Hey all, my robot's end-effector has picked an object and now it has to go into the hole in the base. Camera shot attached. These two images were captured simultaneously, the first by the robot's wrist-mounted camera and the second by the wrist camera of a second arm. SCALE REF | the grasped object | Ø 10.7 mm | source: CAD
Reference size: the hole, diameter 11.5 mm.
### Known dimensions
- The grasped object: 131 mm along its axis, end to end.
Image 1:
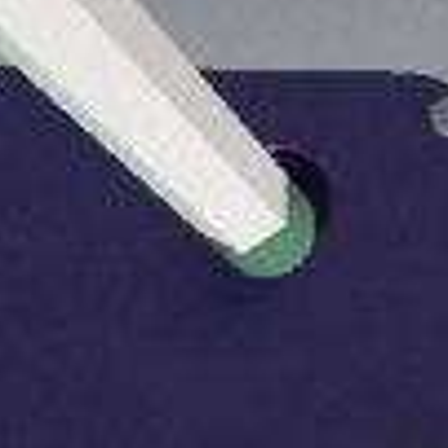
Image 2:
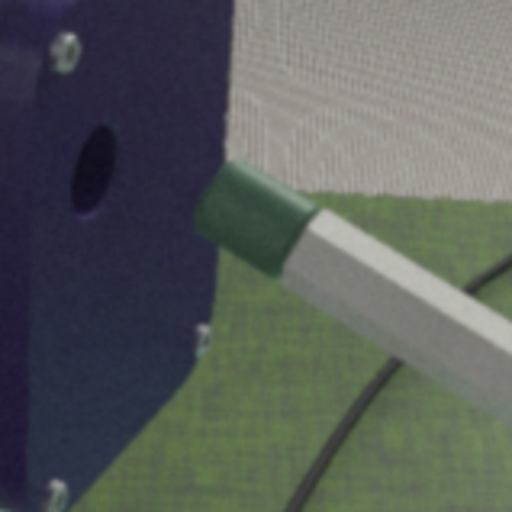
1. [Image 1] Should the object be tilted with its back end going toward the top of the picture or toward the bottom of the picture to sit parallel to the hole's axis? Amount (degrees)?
down, 1 degree
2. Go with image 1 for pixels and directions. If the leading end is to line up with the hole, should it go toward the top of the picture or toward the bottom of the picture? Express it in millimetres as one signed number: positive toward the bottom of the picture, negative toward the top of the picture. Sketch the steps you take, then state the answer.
Leading end at (270, 232), hole at (282, 197)
Gap along the axis ≈ 12.4 mm
Pushed straight in, it lands at (260, 254)
Its miss has a component of 57.5 px toward the bottom of the picture
Scale that way ≈ 8.51 px/mm
Offset = 57.5 / 8.51 = 6.8 mm
Final answer: -6.8
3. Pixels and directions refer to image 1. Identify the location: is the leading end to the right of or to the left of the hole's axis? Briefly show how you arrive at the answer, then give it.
Leading end at (270, 232), hole at (282, 197)
Gap along the axis ≈ 12.4 mm
Pushed straight in, it lands at (260, 254)
Its miss has a component of 22.4 px left
Scale that way ≈ 8.6 px/mm
Offset = 22.4 / 8.6 = 2.6 mm
Final answer: left
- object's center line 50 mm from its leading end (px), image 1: (143, 102)
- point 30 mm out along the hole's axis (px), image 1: (311, 129)
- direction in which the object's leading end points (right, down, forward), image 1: [0.31, 0.03, 0.95]
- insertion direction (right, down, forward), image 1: [0.00, 0.00, 1.00]
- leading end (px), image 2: (213, 191)
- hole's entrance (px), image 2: (97, 170)
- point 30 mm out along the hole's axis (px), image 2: (325, 231)
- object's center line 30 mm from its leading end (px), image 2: (420, 319)
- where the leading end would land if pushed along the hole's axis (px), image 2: (123, 167)
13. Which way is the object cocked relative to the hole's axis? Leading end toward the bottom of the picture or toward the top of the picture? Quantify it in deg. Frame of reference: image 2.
up, 16 degrees
